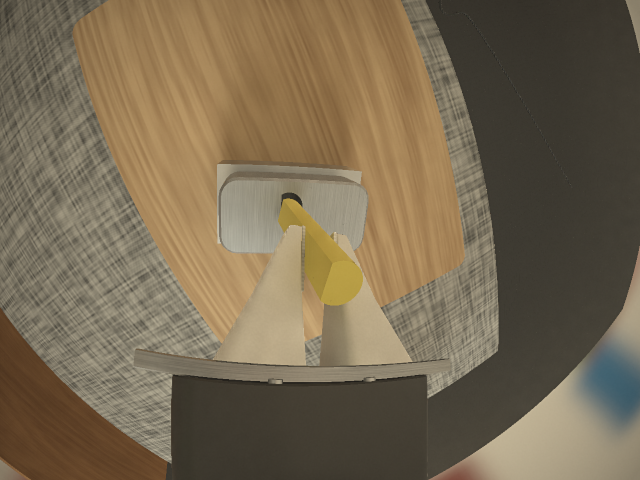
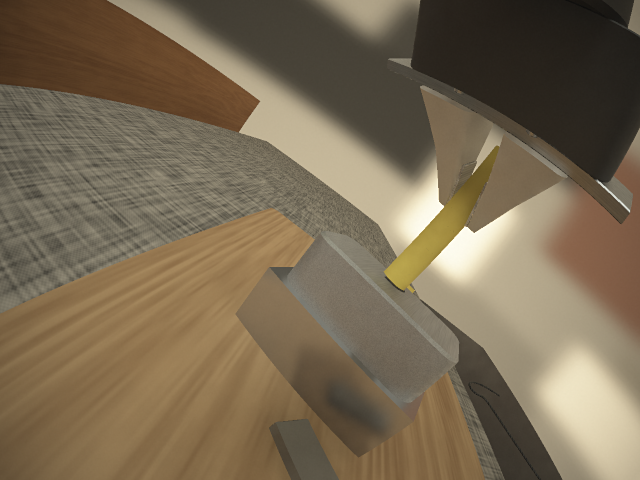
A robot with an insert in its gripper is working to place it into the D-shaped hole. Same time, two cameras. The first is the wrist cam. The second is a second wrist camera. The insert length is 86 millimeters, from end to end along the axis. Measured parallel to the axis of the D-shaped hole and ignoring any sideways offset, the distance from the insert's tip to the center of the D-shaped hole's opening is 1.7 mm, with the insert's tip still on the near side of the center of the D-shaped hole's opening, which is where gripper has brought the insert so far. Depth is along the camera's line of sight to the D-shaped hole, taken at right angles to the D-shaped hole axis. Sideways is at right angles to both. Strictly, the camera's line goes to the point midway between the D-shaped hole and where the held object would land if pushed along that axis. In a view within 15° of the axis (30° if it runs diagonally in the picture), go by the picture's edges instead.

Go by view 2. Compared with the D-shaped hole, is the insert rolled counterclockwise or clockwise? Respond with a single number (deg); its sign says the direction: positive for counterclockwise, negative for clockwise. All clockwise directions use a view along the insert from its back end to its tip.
-11
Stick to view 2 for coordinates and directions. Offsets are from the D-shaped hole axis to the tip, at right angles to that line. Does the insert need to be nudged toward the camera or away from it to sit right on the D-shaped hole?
Away from it
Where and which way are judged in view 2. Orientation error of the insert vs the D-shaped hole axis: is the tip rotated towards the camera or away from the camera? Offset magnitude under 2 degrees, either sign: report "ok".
ok
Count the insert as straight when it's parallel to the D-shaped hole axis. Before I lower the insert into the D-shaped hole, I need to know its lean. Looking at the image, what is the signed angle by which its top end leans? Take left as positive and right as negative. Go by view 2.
-3°
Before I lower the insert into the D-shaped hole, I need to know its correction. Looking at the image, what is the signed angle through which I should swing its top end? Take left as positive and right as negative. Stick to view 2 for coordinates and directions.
3°
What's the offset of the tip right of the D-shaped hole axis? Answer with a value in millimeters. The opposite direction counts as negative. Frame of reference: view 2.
-1.1
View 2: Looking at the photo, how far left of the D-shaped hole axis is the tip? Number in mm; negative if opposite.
+1.1
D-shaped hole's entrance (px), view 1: (288, 205)
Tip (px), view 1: (287, 211)
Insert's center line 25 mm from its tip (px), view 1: (296, 224)
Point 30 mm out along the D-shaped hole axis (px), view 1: (296, 220)
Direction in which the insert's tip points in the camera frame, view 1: [-0.28, -0.34, 0.89]
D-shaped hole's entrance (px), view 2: (393, 282)
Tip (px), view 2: (393, 279)
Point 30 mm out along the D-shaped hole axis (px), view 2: (431, 238)
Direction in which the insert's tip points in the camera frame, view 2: [-0.64, 0.72, 0.27]
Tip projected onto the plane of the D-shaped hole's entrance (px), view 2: (391, 281)
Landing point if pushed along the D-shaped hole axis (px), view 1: (287, 211)
